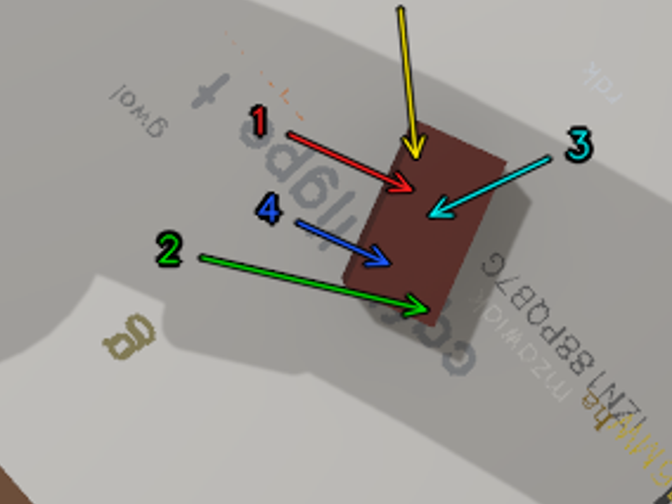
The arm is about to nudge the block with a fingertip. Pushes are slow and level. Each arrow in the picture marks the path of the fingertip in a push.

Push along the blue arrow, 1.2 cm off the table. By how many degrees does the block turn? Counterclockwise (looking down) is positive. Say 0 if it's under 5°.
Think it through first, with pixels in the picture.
The push goes from (298, 222) to (387, 263).
In the picture, it goes mostly right.
The center of mass is at (422, 220).
The push's line passes below the center of mass.
Pushing right, below the center of mass, turns it counterclockwise.
Answer: 25
